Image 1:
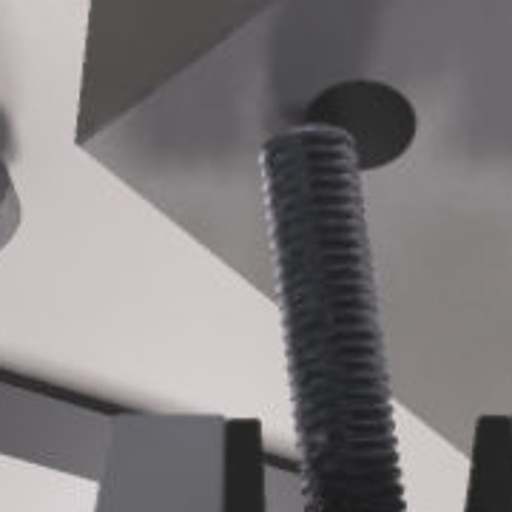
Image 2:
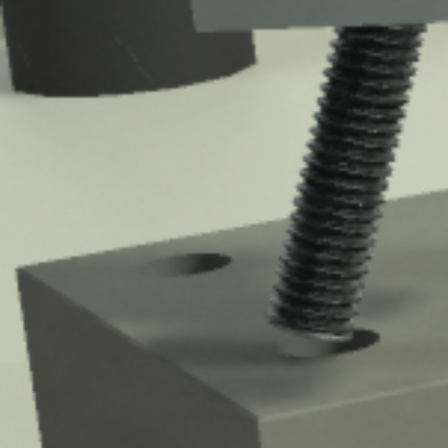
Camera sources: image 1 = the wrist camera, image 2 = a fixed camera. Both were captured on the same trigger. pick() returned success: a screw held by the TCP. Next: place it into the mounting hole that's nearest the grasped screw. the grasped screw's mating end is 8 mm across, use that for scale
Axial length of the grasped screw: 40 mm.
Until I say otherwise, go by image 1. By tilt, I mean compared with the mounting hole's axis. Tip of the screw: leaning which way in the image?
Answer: Left

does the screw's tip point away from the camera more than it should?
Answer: no

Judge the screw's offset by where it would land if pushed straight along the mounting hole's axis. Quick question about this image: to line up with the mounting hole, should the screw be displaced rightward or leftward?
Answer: It should be displaced rightward.

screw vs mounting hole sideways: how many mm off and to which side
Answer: 4.2 mm, left
